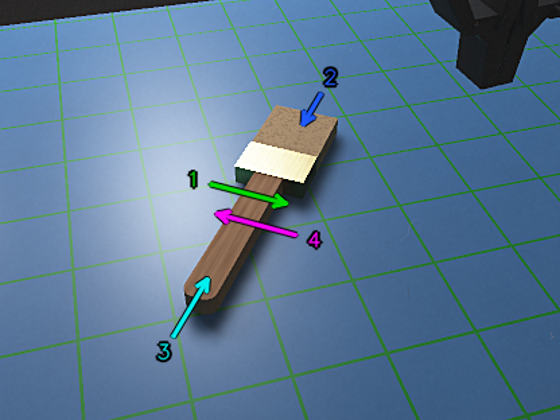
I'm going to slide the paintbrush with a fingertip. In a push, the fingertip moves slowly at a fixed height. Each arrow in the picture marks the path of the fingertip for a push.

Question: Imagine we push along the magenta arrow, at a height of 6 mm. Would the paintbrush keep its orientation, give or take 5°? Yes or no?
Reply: No
